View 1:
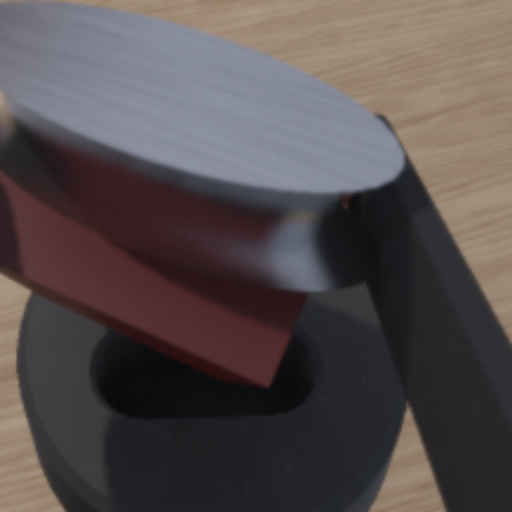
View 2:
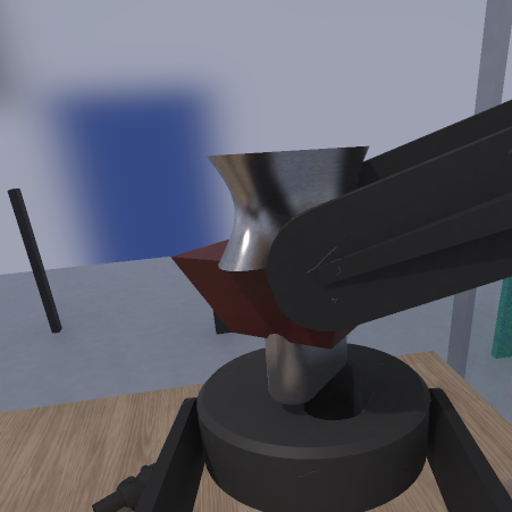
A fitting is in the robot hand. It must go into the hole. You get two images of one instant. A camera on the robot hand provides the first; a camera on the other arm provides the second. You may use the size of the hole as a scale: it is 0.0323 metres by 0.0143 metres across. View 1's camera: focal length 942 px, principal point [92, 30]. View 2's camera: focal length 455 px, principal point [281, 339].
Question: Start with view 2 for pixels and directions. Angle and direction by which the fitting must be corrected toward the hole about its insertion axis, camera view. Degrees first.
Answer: 29° counterclockwise
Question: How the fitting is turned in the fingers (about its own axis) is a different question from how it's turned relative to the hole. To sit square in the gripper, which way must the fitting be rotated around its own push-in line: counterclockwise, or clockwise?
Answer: It must be rotated counterclockwise, by 29 degrees.
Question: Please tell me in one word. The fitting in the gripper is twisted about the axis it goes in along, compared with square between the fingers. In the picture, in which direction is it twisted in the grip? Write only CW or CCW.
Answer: CW
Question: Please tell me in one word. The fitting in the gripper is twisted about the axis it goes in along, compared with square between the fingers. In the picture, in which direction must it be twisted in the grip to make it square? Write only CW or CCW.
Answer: CCW
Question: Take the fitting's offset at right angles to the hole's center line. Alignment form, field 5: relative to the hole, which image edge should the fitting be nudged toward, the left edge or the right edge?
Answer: Right edge
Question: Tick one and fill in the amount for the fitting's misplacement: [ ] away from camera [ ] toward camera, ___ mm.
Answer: Toward camera, 5.1 mm
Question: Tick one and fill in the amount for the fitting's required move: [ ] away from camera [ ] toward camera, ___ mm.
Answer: Away from camera, 5.1 mm
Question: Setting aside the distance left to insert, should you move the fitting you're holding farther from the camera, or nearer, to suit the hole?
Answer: Farther
